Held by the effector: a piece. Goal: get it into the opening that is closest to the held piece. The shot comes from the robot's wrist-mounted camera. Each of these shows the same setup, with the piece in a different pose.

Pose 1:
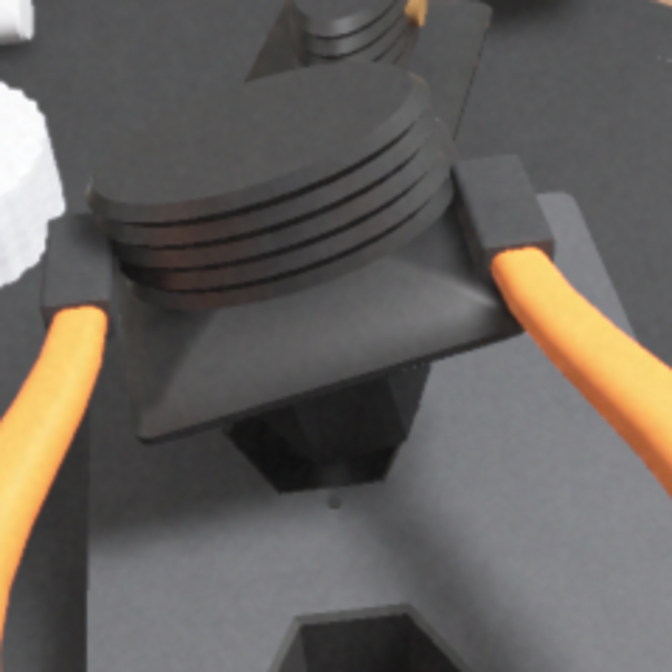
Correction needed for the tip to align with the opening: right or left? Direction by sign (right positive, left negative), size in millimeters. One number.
-5
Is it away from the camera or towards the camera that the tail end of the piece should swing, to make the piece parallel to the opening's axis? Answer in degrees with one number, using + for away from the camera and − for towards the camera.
+1.6
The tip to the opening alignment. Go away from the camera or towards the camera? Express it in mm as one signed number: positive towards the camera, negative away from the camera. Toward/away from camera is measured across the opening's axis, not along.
0

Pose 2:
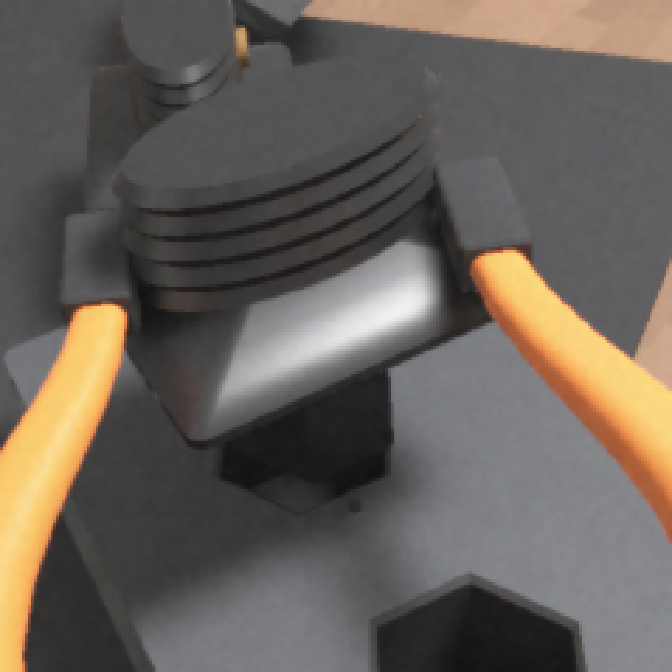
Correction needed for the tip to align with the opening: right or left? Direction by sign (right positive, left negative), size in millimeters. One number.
-2
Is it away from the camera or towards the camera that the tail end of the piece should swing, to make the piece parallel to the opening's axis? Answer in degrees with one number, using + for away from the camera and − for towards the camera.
+0.1
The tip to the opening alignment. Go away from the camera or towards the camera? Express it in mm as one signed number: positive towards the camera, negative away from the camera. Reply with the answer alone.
-2

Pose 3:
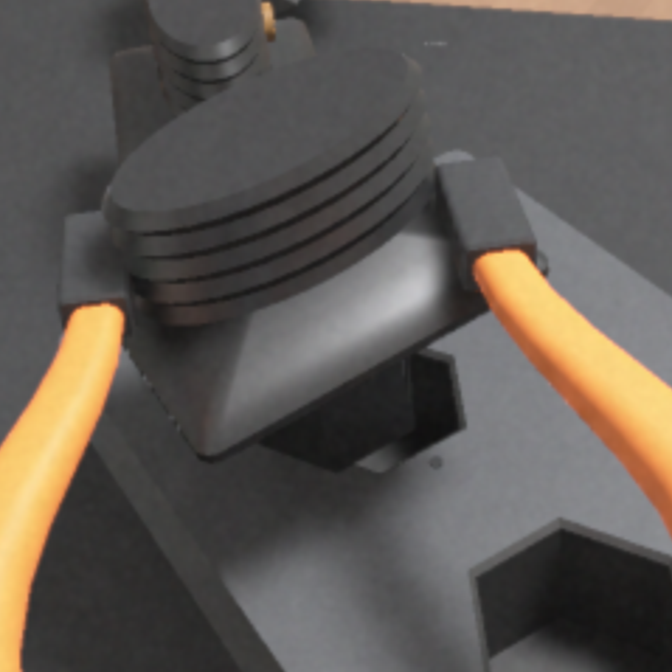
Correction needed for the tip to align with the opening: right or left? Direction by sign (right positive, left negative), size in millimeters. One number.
+6
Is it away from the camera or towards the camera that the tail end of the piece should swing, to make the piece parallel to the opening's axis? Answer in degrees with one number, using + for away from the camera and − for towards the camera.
+2.7
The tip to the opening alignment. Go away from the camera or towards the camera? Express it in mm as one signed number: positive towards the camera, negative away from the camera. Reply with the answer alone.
-5

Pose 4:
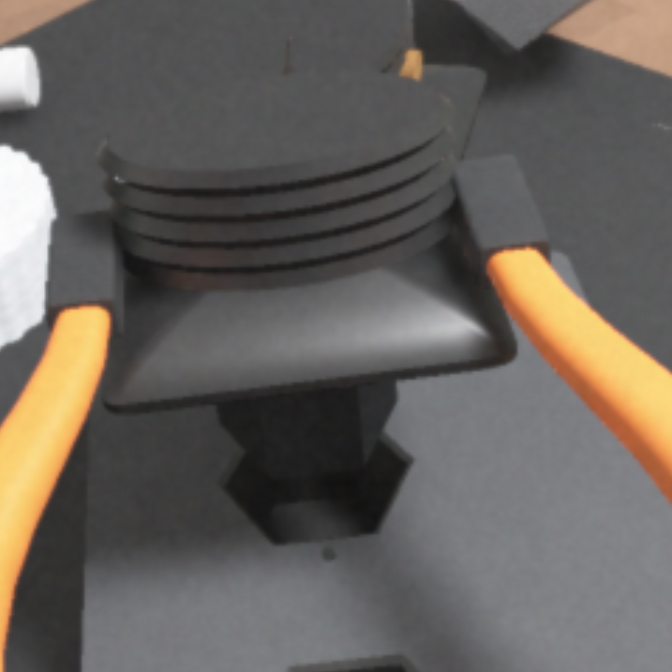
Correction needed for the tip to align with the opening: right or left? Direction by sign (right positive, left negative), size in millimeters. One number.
0
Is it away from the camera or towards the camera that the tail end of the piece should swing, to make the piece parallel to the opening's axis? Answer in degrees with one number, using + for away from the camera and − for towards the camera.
0.0
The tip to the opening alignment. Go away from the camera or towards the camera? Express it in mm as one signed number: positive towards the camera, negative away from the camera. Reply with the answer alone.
0
